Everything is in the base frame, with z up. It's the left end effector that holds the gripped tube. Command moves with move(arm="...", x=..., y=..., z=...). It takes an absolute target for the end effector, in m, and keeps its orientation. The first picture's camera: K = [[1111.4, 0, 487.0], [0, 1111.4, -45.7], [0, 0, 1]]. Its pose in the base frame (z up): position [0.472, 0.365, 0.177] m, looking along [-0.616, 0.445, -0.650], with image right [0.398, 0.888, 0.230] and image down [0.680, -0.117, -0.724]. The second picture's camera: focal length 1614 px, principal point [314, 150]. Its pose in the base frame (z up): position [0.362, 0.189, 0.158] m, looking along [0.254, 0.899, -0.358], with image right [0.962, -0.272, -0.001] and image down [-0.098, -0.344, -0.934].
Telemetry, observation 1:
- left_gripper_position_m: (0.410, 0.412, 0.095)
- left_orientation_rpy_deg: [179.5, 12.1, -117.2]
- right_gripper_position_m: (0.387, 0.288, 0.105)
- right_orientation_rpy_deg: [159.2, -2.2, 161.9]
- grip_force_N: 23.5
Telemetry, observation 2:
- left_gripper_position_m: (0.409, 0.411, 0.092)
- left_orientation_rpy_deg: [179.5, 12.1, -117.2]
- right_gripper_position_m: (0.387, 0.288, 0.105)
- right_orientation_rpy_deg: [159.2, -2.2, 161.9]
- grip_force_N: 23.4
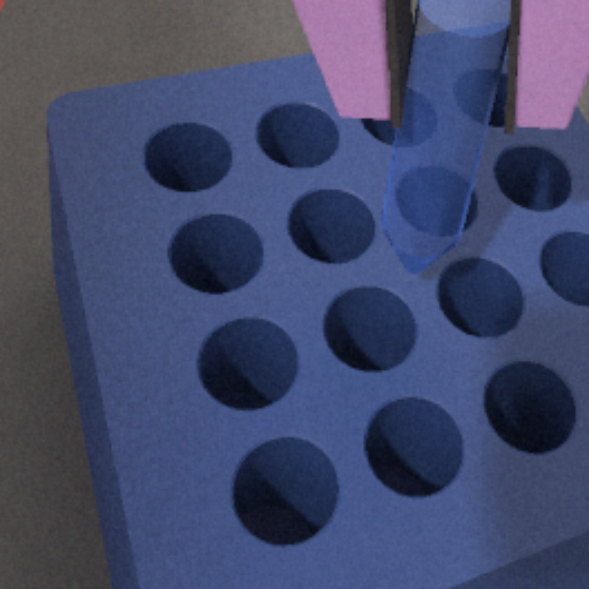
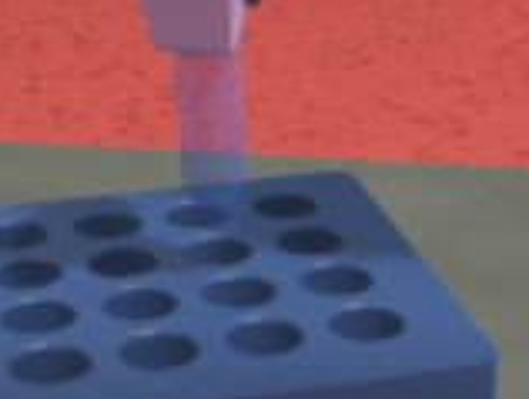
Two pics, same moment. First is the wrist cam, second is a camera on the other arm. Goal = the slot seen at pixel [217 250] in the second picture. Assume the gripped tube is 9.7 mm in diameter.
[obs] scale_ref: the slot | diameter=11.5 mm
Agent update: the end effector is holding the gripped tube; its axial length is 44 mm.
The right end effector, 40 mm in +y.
move(arm="right", x=0.387, y=0.328, z=0.105)
